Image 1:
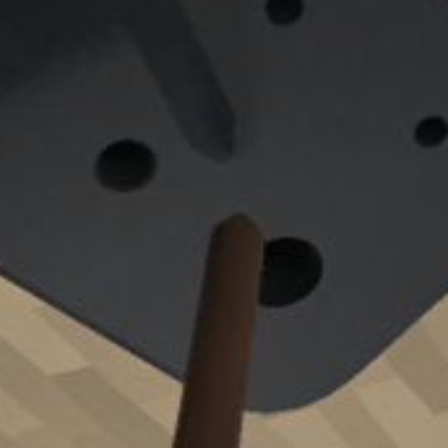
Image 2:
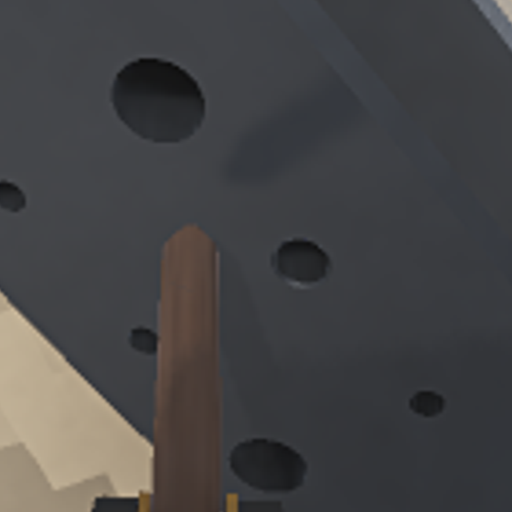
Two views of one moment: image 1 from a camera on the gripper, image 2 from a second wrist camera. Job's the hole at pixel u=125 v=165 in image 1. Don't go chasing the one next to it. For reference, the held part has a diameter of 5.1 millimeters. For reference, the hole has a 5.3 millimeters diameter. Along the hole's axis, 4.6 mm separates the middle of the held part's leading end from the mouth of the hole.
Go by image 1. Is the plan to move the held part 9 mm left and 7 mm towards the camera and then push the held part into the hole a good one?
Not yet. Tilt the held part's rear end 15° right and 4° away from the camera, pivoting on its tip. Then make that move, and push it straight in.
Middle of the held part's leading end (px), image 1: (240, 221)
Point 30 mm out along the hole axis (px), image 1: (173, 378)
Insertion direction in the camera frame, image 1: [-0.25, -0.50, 0.83]
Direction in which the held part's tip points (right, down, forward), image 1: [0.02, -0.50, 0.87]
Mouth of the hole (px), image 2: (301, 264)
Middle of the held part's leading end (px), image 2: (190, 232)
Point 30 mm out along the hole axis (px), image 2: (217, 497)
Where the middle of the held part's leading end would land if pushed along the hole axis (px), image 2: (204, 204)
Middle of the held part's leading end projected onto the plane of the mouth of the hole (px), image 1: (230, 194)
